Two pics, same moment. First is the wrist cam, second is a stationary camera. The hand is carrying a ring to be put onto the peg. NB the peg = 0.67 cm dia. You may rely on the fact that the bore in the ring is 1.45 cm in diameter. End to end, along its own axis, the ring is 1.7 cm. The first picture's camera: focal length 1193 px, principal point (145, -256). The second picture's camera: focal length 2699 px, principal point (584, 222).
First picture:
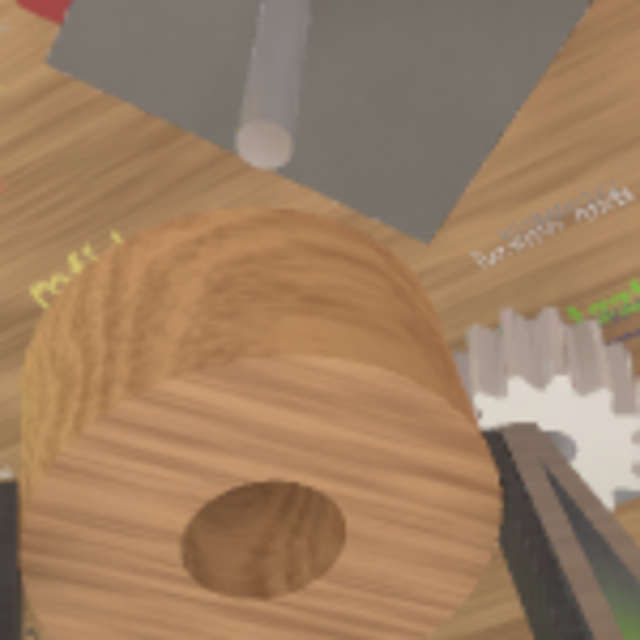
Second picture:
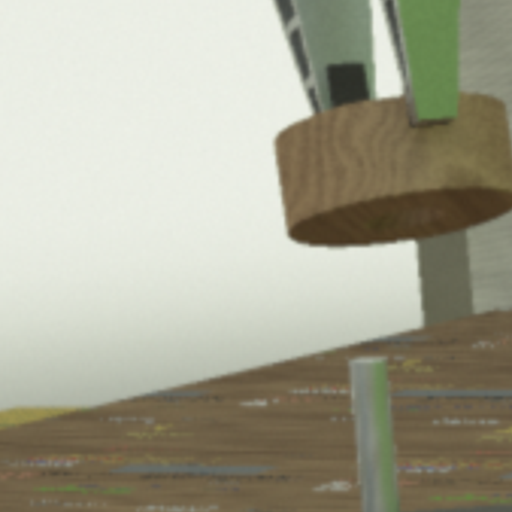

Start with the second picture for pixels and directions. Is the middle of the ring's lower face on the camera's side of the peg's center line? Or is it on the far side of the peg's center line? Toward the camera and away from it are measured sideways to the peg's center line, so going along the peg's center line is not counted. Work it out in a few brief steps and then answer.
The second picture: leading end at (404, 219), peg at (367, 360)
The first picture: leading end at (233, 374), peg at (264, 144)
Let g be the gap along the axis, d the offset away from the second picture's camera, and s the offset to the right in the second picture
s ≈ 8.8 mm
In the second picture it looks 24.1 mm out along the axis: 0.99 g + 0.11 d = 24.1
In the first picture it looks 0.5 mm across the axis (right is positive): 0.99 d - 0.16 s = 0.5
Solving: g = 24.1 mm, d = 1.9 mm
Answer: Far side
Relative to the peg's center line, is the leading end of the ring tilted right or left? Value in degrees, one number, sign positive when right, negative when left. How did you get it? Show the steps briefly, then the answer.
Leading end at (404, 219)
10 mm back along its center line: (396, 164)
If it were straight, that would be at (399, 162)
The difference has a component of 3.5 px left
At about 5.65 px/mm, that's 3.5 / 5.65 = 0.6 mm
Its back end leans asin(0.6 / 10) = 3° that way, so its leading end points right
Answer: 3
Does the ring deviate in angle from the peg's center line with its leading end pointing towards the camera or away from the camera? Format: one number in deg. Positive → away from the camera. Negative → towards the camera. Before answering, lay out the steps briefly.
If it were straight, the ring would be seen about 86° from end-on
It's seen about 102° from end-on
Its back end leans 102 - 86 = 16° away from the camera, so its leading end points towards the camera
Answer: -16
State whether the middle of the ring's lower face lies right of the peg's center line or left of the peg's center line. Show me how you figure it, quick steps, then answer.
Leading end at (404, 219), peg at (367, 360)
Gap along the axis ≈ 24.0 mm
Pushed straight on, it lands at (417, 354)
Its miss has a component of 49.8 px right
Scale that way ≈ 5.65 px/mm
Offset = 49.8 / 5.65 = 8.8 mm
Answer: Right
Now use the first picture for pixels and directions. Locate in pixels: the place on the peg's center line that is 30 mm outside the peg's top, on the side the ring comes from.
(232, 354)
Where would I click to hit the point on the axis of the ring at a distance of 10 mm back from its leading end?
(250, 466)
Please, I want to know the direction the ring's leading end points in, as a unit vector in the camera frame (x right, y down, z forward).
[-0.08, -0.35, 0.93]
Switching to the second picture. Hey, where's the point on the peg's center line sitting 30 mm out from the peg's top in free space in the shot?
(352, 190)
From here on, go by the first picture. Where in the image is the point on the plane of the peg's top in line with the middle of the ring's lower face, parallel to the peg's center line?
(258, 207)
